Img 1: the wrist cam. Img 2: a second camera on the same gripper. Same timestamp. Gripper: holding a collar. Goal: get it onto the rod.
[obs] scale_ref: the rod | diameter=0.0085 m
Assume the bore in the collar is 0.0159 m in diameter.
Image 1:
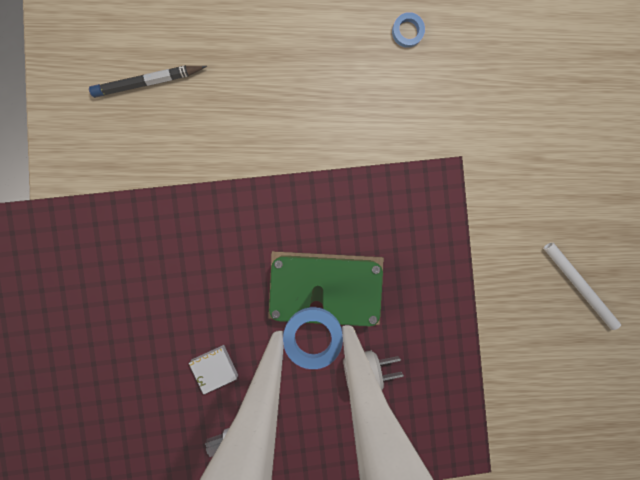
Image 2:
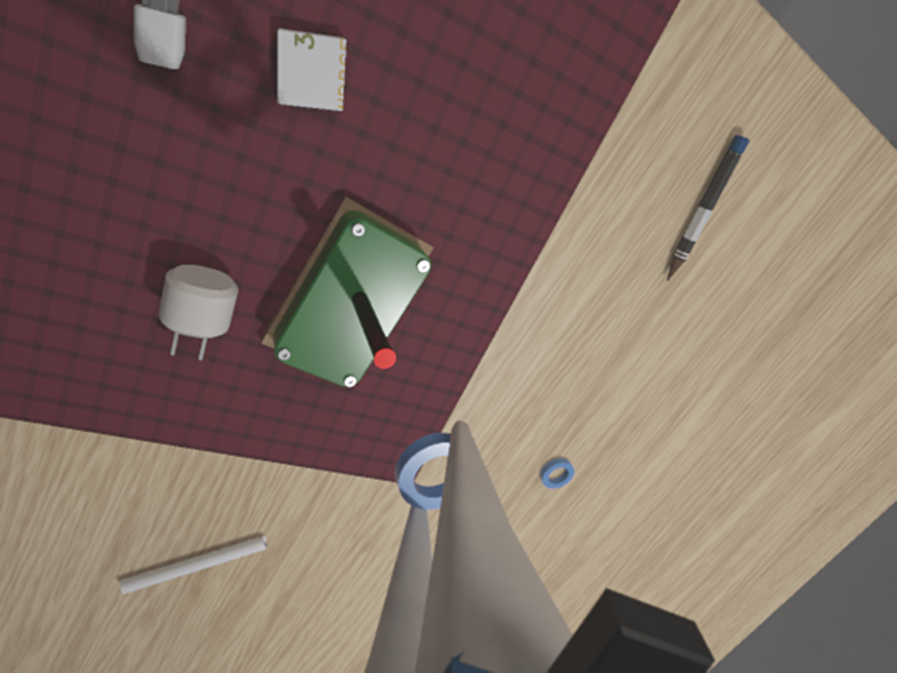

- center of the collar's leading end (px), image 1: (313, 336)
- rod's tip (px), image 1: (316, 307)
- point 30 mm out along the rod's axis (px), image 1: (315, 319)
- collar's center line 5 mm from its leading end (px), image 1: (313, 339)
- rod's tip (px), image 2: (385, 358)
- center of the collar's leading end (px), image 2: (434, 465)
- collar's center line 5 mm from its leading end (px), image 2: (439, 476)
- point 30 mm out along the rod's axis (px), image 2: (401, 398)
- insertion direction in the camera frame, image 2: [-0.30, -0.44, 0.85]
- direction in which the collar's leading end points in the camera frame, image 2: [-0.29, -0.45, 0.85]
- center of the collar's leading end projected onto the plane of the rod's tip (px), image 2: (388, 359)
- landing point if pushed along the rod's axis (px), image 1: (316, 305)
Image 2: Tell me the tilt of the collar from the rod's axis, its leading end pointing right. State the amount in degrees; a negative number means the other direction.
0.1
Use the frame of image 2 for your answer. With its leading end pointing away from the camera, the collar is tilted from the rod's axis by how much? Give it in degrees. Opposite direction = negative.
0.0
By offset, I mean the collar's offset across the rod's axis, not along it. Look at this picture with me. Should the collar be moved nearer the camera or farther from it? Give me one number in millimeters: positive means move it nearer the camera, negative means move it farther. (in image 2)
+1.0 mm
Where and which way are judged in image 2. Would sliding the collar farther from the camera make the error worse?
Yes
